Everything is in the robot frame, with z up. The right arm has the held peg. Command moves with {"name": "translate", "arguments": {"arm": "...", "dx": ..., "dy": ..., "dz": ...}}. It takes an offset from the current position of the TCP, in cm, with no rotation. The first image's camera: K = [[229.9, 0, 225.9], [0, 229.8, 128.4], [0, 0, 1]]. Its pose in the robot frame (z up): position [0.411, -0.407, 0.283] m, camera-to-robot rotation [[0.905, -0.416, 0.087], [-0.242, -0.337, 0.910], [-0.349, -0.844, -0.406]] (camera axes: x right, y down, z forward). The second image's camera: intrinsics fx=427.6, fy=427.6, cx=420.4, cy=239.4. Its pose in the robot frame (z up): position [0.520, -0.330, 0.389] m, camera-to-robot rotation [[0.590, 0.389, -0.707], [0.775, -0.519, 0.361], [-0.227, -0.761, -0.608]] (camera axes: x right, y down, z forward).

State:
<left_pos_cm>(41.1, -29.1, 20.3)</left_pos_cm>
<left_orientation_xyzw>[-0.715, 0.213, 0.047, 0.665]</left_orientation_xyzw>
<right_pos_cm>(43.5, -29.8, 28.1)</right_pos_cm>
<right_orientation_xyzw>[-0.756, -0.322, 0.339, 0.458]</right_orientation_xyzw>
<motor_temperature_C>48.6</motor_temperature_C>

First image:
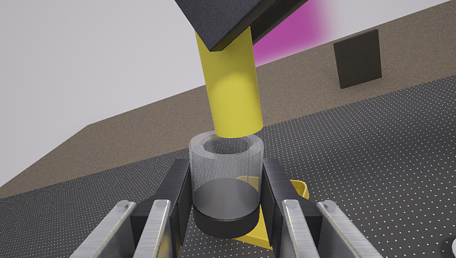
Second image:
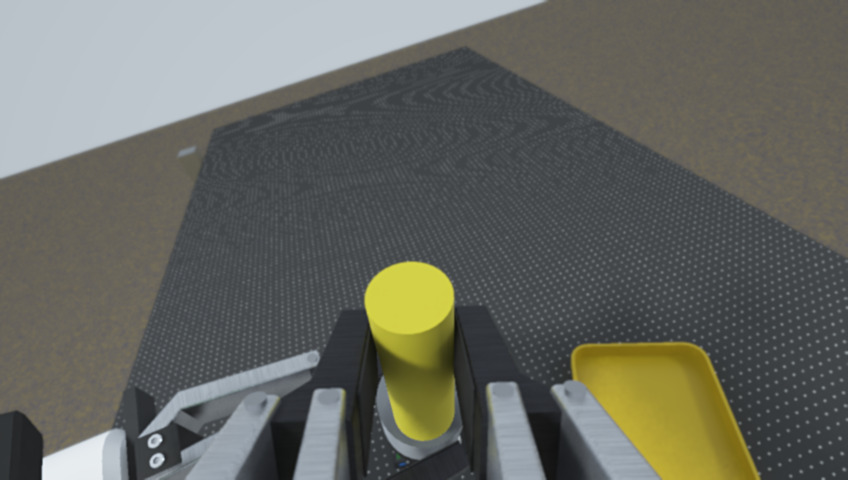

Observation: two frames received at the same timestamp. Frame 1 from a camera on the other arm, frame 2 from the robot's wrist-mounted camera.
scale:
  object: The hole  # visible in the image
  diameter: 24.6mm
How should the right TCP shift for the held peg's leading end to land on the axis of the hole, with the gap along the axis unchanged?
{"name": "translate", "arguments": {"arm": "right", "dx": -0.5, "dy": 0.4, "dz": 0.2}}

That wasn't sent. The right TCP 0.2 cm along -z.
{"name": "translate", "arguments": {"arm": "right", "dx": 0.0, "dy": 0.0, "dz": -0.2}}
